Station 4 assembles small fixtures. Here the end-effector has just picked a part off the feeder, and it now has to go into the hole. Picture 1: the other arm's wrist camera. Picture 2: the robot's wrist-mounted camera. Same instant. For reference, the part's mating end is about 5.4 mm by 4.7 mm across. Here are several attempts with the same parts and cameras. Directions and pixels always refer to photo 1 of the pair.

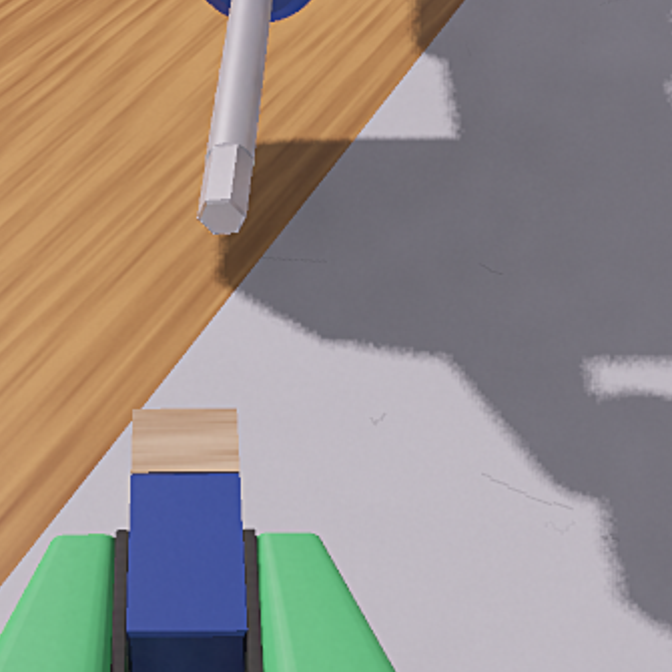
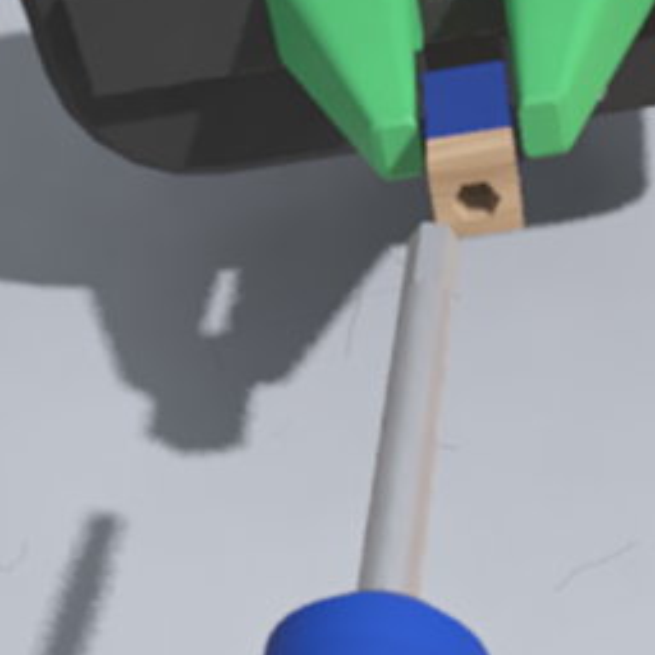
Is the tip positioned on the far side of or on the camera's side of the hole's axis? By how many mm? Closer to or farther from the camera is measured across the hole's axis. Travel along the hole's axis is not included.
camera's side, 10 mm

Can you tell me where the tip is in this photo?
(221, 218)

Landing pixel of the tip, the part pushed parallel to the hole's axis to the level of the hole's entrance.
(227, 372)

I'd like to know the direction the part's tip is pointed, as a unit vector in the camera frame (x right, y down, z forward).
[-0.11, 0.64, -0.76]

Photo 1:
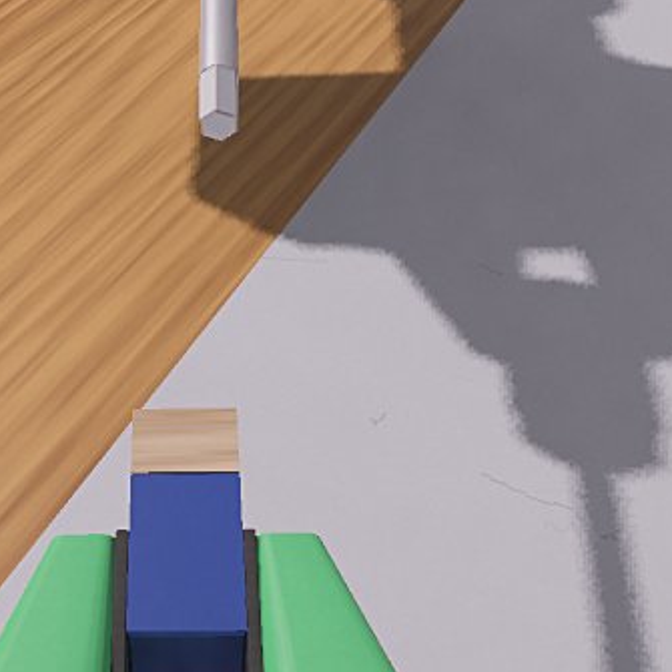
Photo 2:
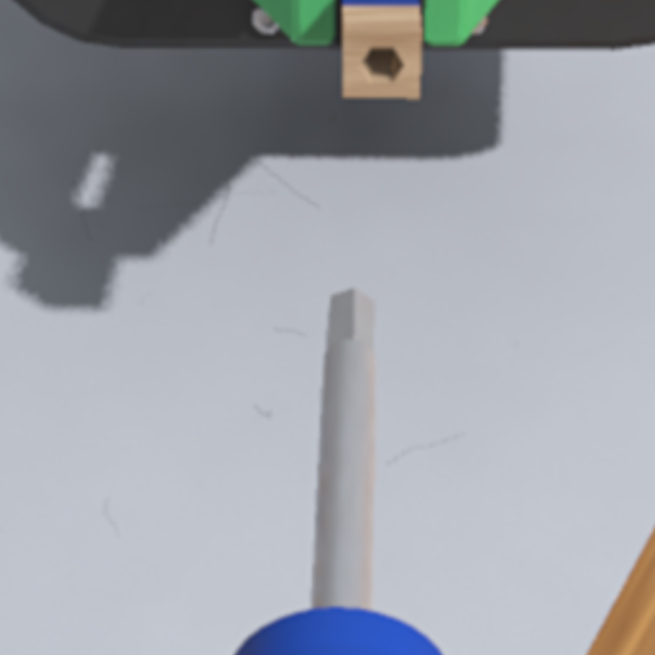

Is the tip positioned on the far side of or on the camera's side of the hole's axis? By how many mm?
far side, 2 mm

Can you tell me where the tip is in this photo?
(218, 126)

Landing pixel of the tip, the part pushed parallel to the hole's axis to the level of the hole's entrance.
(232, 451)

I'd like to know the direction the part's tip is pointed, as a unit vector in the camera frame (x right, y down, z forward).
[-0.02, 0.69, -0.72]

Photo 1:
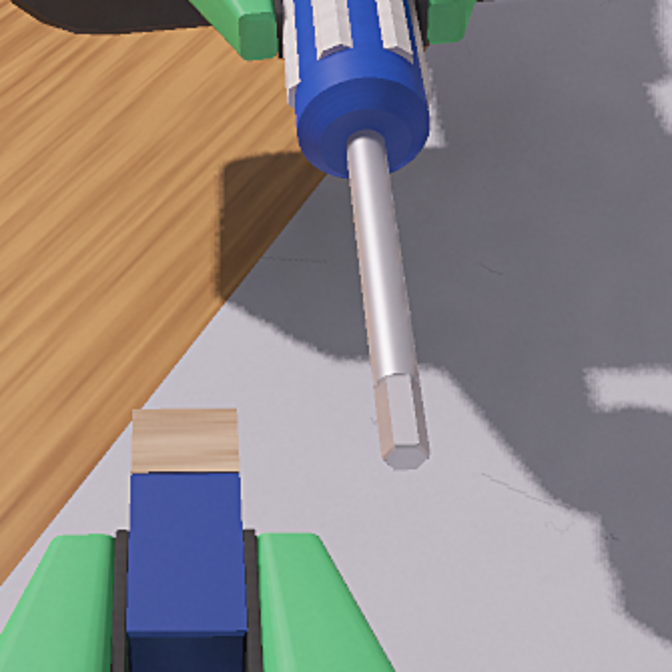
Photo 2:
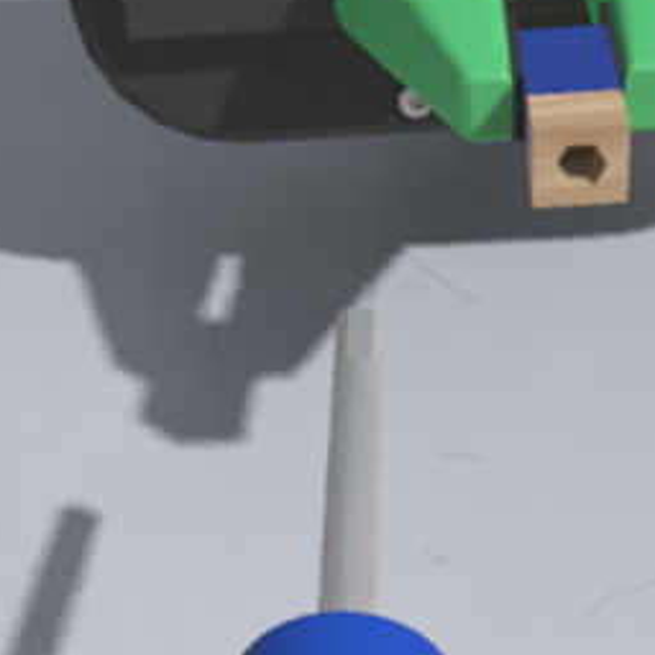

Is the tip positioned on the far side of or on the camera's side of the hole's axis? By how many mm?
far side, 16 mm

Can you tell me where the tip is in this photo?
(406, 459)

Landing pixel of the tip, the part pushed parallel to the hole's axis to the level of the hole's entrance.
(415, 515)

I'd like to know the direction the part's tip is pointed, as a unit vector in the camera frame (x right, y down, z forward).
[-0.01, 0.71, -0.71]

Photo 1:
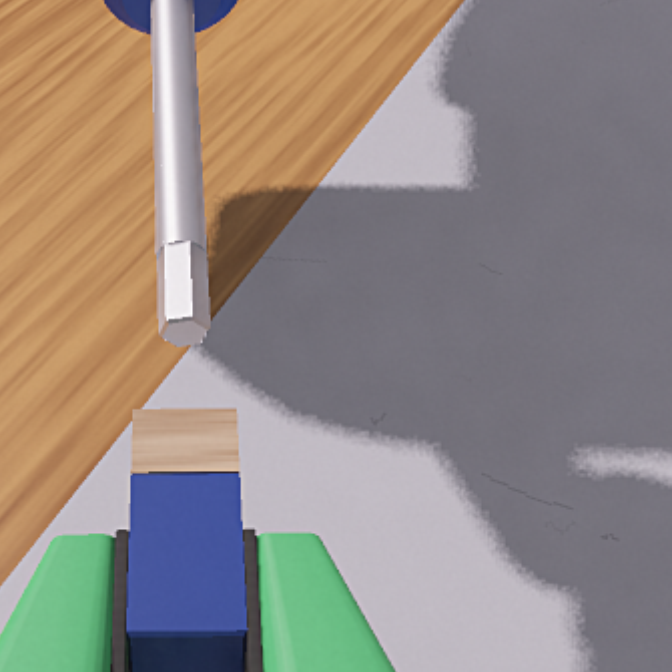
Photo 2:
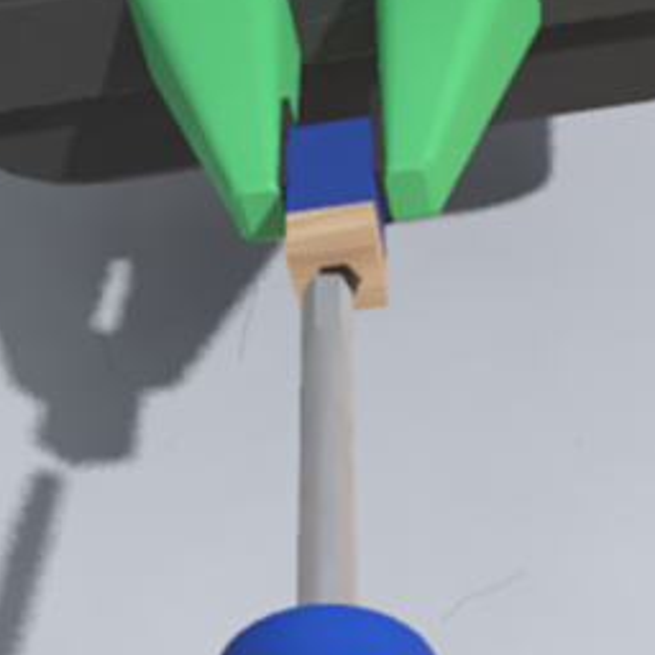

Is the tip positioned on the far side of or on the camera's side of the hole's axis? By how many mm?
camera's side, 6 mm

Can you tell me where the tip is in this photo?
(184, 333)

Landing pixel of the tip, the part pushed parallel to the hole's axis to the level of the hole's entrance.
(185, 398)

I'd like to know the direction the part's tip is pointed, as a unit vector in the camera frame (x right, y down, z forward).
[0.03, 0.76, -0.65]

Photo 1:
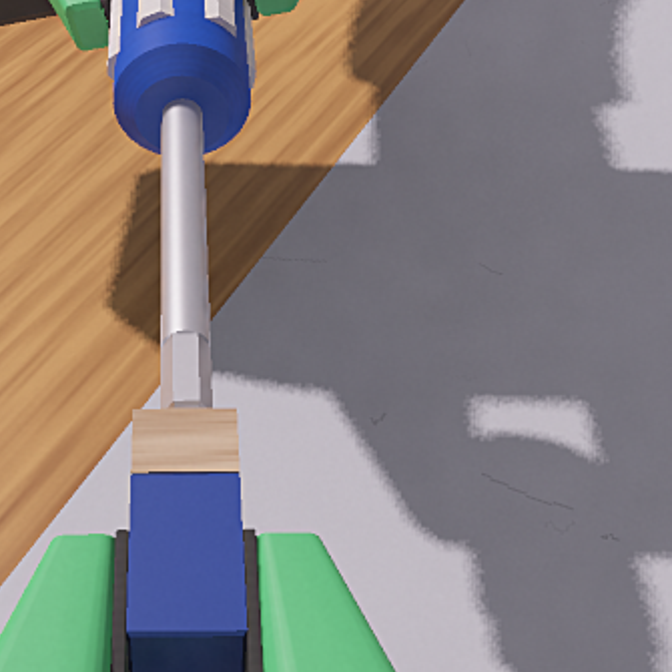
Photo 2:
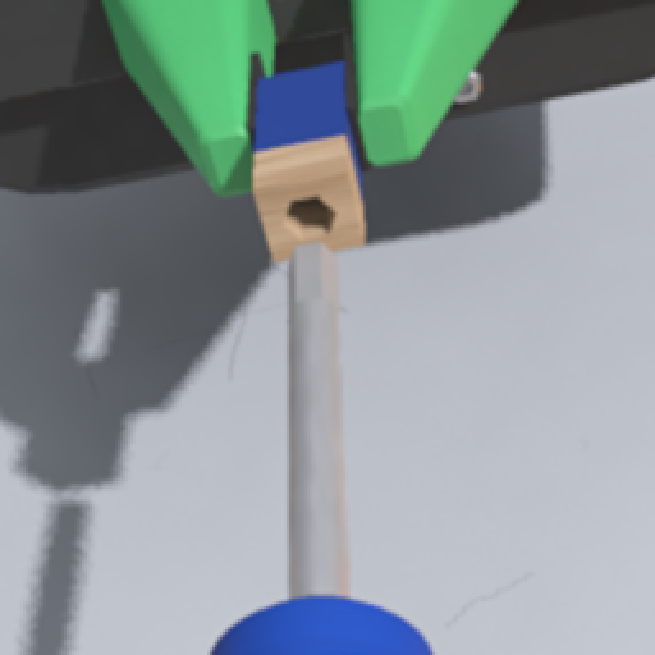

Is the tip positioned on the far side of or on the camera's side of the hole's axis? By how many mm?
far side, 2 mm

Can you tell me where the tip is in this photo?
(186, 418)

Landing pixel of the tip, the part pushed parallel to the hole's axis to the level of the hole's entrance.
(187, 452)

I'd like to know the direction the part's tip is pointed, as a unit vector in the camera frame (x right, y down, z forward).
[0.01, 0.66, -0.75]

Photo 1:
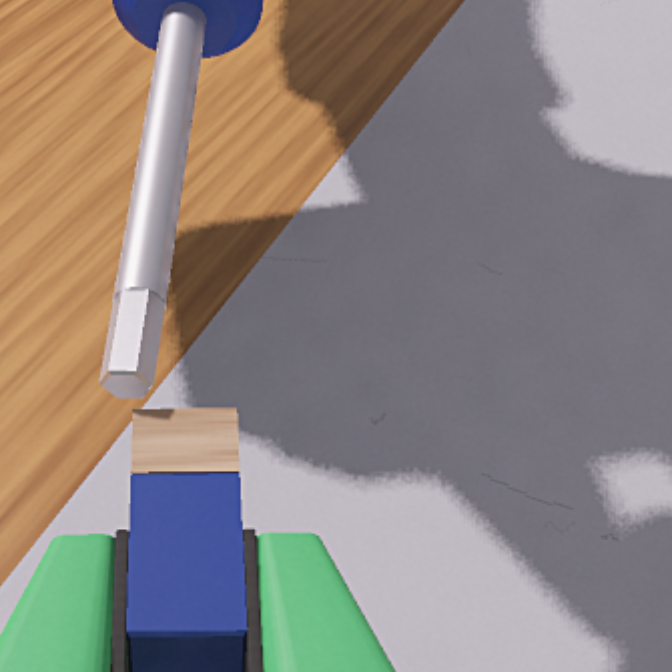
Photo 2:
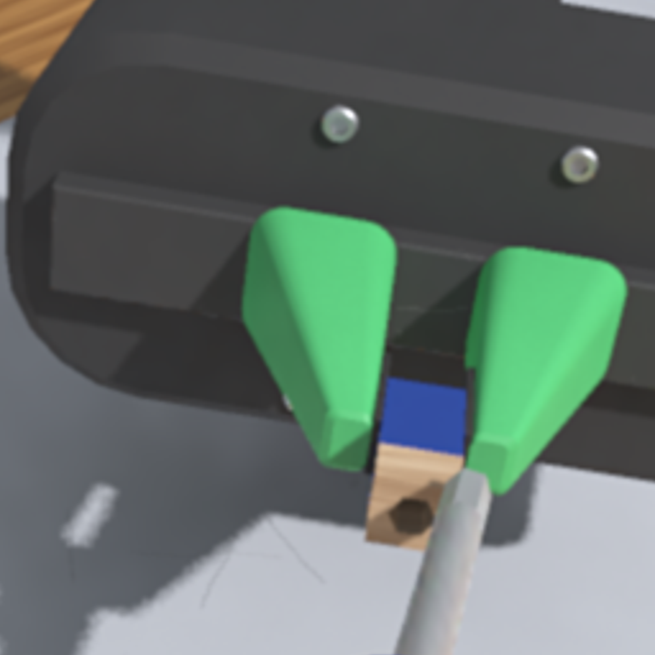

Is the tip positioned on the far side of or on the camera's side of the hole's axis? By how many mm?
camera's side, 6 mm

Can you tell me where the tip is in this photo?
(125, 386)

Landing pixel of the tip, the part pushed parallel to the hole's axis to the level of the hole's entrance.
(125, 398)

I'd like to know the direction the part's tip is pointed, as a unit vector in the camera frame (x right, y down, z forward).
[-0.11, 0.77, -0.62]
